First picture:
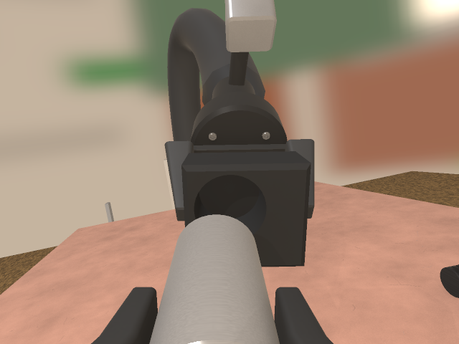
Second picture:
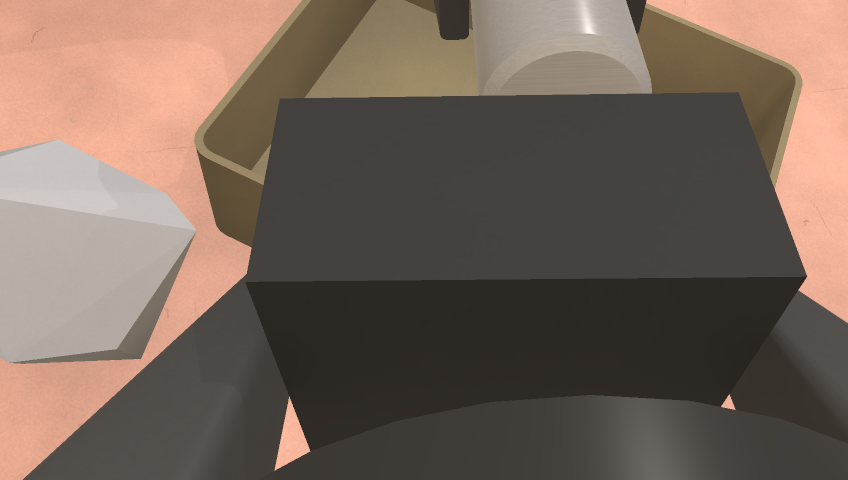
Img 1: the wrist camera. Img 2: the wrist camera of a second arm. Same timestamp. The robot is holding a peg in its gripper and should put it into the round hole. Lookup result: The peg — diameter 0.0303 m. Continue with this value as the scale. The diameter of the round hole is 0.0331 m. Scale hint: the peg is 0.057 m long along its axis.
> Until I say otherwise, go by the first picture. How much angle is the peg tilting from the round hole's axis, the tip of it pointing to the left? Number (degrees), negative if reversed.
1
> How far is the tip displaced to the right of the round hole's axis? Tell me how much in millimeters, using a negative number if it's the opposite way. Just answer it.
-6
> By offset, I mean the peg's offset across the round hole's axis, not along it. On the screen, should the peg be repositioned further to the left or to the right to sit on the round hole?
It should be repositioned further to the right.
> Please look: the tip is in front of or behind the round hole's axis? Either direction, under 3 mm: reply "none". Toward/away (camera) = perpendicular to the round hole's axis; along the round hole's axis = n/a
Behind
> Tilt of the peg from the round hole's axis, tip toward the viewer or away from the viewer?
Toward
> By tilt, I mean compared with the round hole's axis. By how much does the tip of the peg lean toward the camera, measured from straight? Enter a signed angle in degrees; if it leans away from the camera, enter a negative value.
2°
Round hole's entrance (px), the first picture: (230, 209)
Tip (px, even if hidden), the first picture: (216, 248)
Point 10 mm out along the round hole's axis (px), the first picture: (230, 218)
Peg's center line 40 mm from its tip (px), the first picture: (215, 335)
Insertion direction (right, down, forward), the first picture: [-0.02, -0.26, 0.96]
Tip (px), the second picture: (566, 113)
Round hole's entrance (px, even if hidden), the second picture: (548, 189)
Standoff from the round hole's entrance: 23 mm
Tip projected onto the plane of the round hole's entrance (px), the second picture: (582, 215)
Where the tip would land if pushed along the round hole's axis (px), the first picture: (217, 222)
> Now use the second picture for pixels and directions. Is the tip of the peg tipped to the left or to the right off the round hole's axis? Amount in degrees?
Right, 1°
